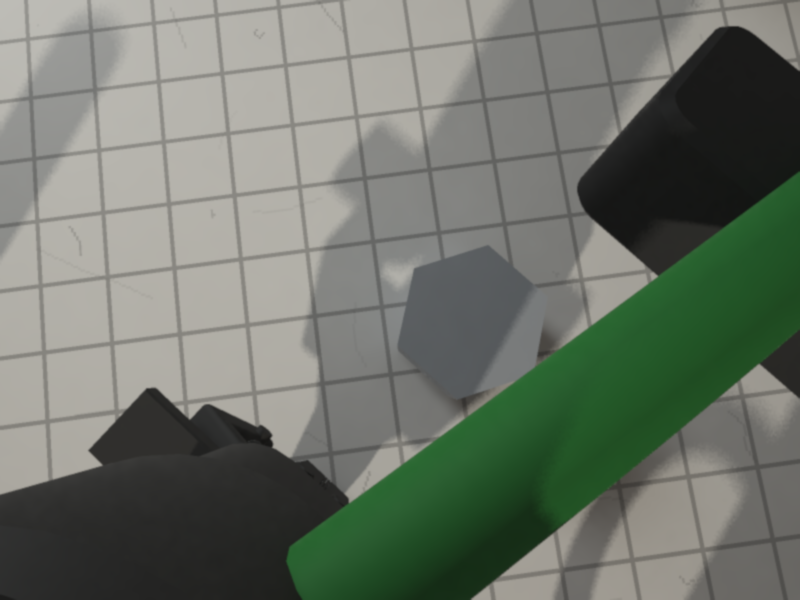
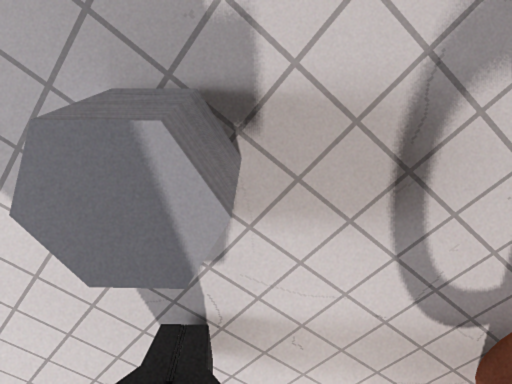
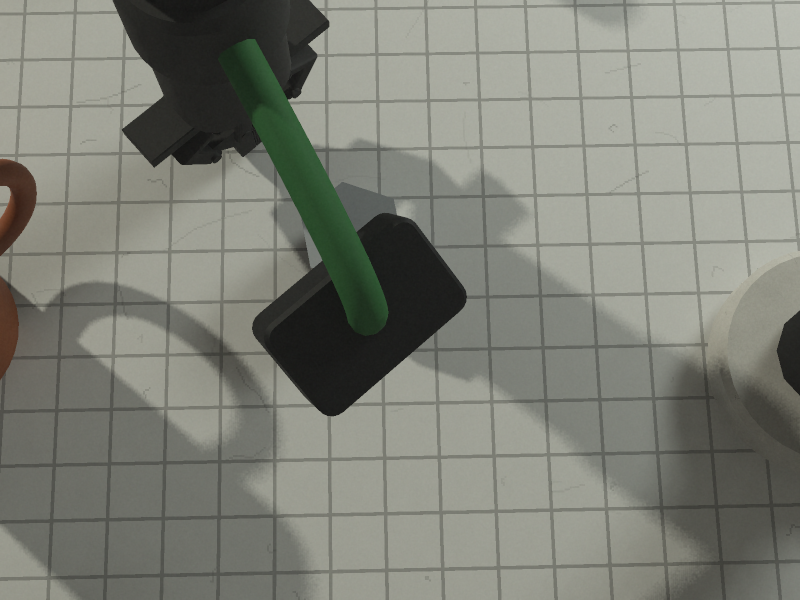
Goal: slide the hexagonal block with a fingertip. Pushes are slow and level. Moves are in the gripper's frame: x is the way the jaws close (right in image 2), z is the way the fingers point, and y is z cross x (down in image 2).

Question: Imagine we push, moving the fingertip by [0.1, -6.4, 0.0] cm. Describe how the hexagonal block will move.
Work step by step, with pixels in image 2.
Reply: The push goes from [187, 343] to [163, 194].
In image 2, it goes mostly up.
The center of mass is at [146, 181]. Projected to the push's height, it's at [158, 165].
The push's line passes through the center of mass.
Pushing up, through the center of mass, slides it with almost no turn.
Answer: It slides along with almost no turn.
